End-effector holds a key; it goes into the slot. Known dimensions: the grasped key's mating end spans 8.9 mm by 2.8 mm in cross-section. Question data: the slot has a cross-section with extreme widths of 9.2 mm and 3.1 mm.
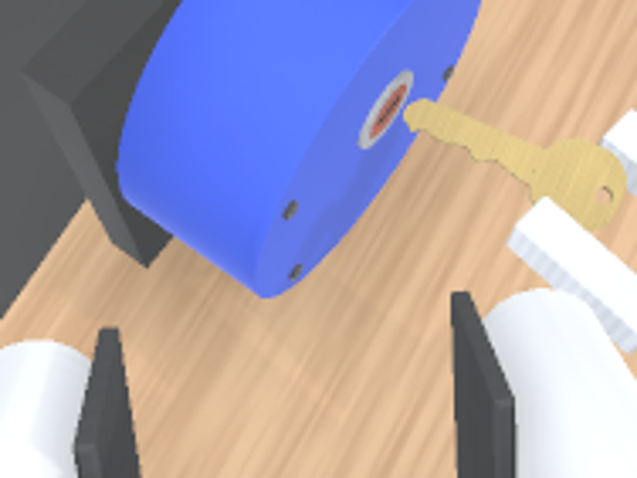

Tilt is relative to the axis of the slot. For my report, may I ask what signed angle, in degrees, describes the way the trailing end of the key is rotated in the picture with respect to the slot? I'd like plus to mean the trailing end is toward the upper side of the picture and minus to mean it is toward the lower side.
+9°
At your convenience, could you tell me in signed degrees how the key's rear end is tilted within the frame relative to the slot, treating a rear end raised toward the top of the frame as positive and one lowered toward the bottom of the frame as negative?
+9°
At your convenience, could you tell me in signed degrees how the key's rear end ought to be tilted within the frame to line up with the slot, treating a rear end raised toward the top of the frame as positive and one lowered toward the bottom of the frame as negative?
-9°
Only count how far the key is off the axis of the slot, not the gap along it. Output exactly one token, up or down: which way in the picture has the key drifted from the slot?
up
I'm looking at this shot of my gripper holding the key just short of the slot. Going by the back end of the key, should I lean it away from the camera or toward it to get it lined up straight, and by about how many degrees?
Toward the camera, 6°
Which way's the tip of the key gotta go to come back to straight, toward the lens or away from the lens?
Away
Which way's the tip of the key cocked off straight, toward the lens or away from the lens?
Toward
